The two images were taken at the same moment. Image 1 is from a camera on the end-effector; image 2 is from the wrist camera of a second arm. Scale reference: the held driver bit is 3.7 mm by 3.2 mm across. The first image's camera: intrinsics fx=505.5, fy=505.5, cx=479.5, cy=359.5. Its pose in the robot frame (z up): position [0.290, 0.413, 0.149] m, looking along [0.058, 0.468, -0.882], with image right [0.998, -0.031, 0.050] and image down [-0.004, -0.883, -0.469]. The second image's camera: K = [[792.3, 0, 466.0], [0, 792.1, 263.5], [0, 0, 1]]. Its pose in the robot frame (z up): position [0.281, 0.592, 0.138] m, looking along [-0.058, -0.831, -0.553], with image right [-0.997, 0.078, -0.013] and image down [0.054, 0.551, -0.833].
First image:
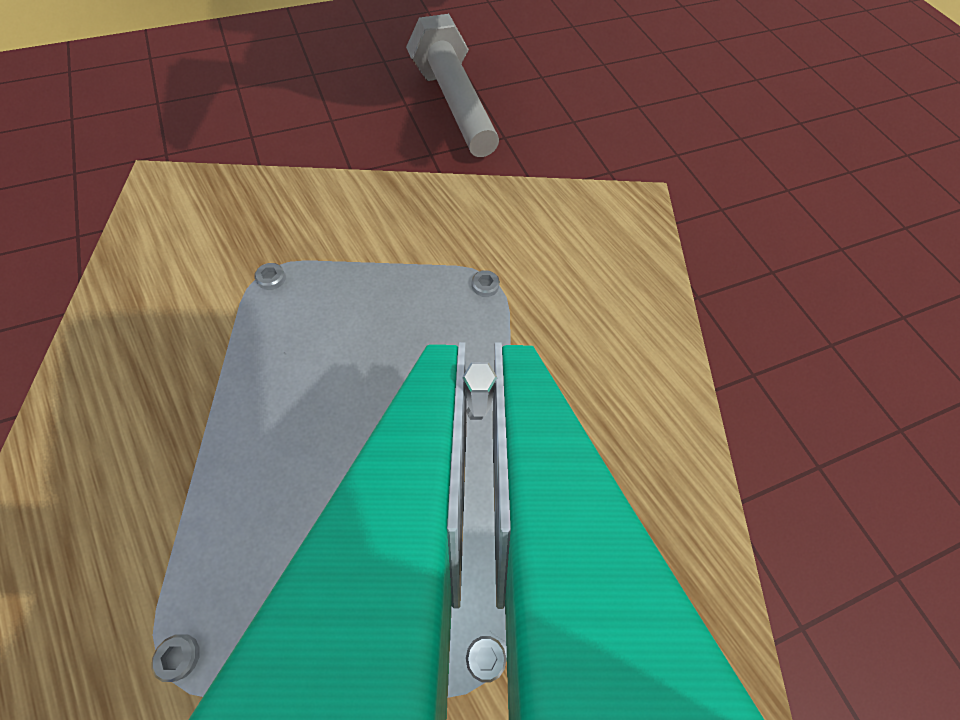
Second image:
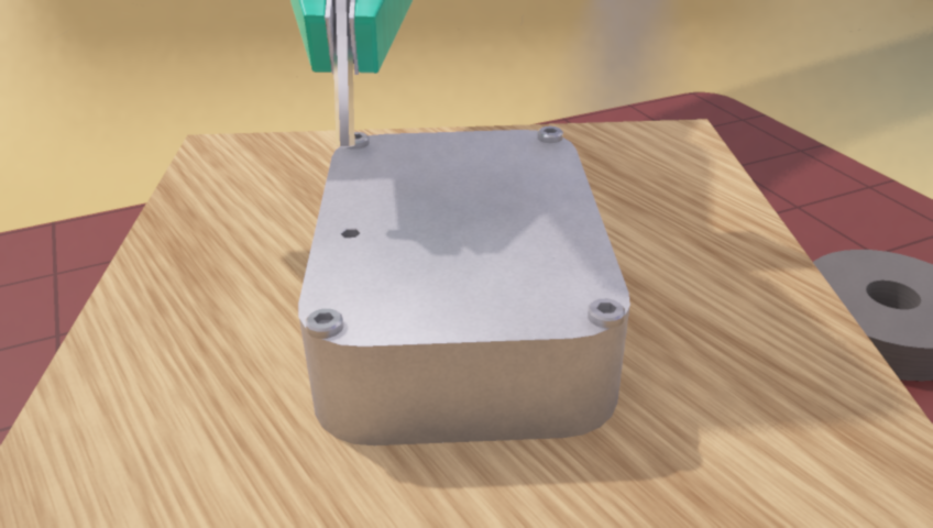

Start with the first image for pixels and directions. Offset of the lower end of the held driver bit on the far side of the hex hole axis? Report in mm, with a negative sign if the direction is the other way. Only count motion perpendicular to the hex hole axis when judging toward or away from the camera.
-6.1
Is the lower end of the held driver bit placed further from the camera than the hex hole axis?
no
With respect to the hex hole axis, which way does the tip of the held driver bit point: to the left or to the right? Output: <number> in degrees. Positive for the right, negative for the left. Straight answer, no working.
1
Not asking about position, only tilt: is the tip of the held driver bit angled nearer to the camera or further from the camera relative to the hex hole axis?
further
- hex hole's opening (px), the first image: [476, 410]
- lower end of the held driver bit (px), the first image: [479, 407]
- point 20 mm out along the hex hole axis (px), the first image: [481, 365]
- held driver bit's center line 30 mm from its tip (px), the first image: [479, 379]
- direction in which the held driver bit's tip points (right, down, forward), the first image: [0.00, 0.19, 0.98]
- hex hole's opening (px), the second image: [350, 232]
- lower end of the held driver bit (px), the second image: [345, 146]
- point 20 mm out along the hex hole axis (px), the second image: [340, 143]
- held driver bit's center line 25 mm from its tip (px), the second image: [342, 15]
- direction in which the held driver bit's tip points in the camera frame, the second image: [-0.02, 0.96, 0.28]
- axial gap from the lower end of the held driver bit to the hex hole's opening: 16.6 mm
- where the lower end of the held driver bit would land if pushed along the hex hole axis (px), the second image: [353, 217]
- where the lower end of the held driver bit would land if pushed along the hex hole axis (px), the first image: [475, 439]
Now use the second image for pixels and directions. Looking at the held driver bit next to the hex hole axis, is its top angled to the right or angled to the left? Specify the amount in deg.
right, 5°
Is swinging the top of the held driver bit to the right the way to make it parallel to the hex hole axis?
no
